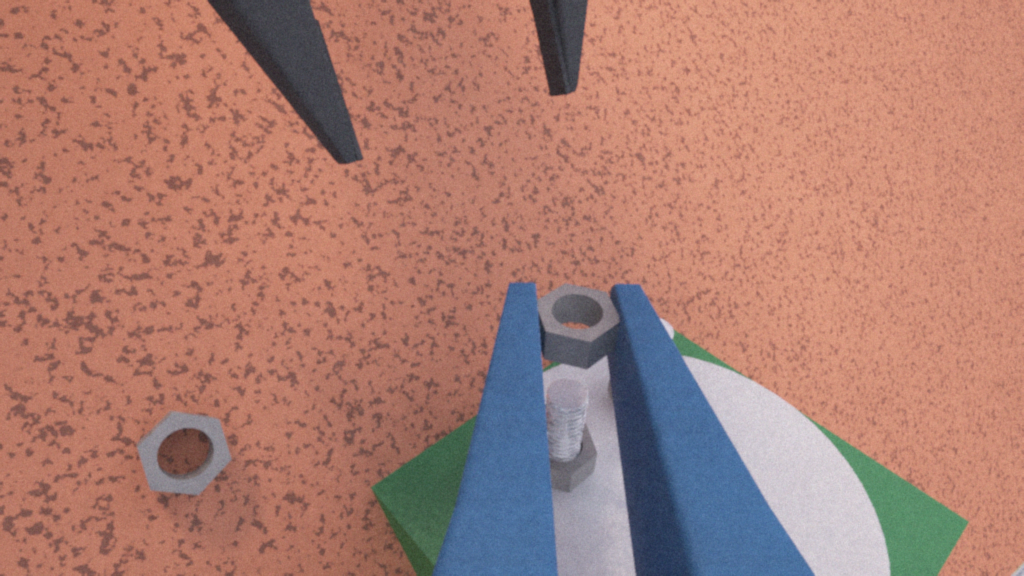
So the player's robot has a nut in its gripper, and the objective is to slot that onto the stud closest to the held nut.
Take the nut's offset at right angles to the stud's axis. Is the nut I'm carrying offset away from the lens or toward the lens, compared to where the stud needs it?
It's offset away from the lens.
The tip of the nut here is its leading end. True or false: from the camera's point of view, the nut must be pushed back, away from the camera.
False
